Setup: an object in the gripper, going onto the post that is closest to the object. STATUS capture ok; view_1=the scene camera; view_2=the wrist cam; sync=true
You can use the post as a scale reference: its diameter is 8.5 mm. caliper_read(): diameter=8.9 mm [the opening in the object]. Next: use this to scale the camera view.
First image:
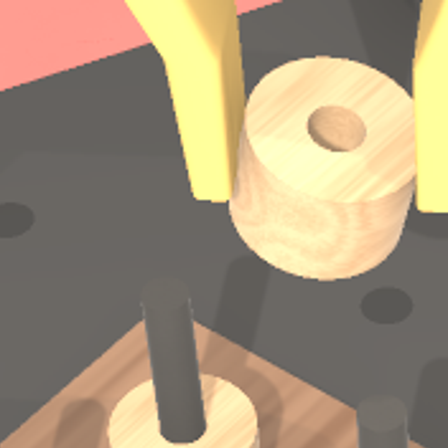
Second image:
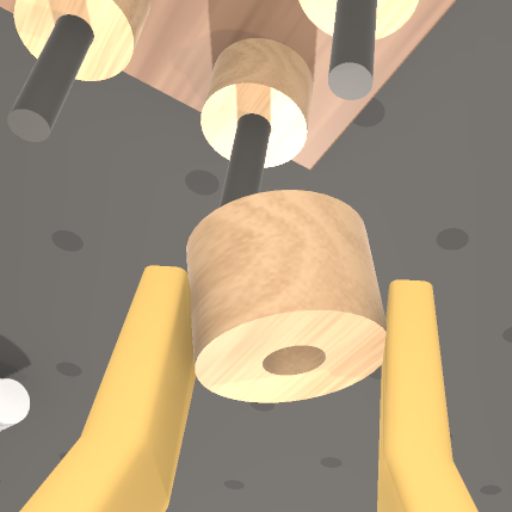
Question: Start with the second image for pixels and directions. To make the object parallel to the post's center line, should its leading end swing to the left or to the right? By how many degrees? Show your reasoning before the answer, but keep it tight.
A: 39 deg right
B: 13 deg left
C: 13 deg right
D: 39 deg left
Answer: Leading end at (277, 245)
10 mm back along its center line: (285, 302)
If it were straight, that would be at (269, 297)
The difference has a component of 16.1 px to the right
At about 6.98 px/mm, that's 16.1 / 6.98 = 2.3 mm
Its back end leans asin(2.3 / 10) = 13° that way, so its leading end points to the left
=> C
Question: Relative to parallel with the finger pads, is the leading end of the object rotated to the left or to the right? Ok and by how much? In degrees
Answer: 13 deg left
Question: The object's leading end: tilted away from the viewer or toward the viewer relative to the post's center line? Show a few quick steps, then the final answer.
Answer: Leading end at (277, 245)
10 mm back along its center line: (285, 302)
If it were straight, that would be at (269, 297)
The difference has a component of 5.1 px away from the viewer
At about 4.33 px/mm, that's 5.1 / 4.33 = 1.2 mm
Its back end leans asin(1.2 / 10) = 7° that way, so its leading end points toward the viewer
=> Toward
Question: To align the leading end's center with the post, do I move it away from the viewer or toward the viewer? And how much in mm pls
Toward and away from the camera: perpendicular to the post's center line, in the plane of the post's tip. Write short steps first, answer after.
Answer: The second image: leading end at (277, 245), post at (350, 81)
The first image: leading end at (316, 208), post at (381, 412)
Let g be the gap along the axis, d the offset away from the second image's camera, and s the offset to the right in the second image
s ≈ -9.0 mm
In the second image it looks 24.9 mm out along the axis: 0.58 g + 0.81 d + 0.04 s = 24.9
In the first image it looks 31.9 mm out along the axis: 0.68 g - 0.72 d - 0.16 s = 31.9
Solving: g = 44.3 mm, d = -0.5 mm
=> 0.5 mm away
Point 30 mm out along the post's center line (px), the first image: (375, 284)
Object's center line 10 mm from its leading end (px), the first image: (326, 168)
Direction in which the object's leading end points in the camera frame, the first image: [-0.22, 0.48, 0.85]
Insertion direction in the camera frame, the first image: [-0.01, 0.62, 0.78]
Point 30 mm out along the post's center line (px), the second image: (341, 191)
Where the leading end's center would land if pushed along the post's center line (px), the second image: (303, 72)
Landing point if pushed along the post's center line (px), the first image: (329, 403)
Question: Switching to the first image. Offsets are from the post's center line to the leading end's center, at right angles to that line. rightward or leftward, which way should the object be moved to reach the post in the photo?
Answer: rightward
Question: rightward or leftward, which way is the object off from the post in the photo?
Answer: leftward
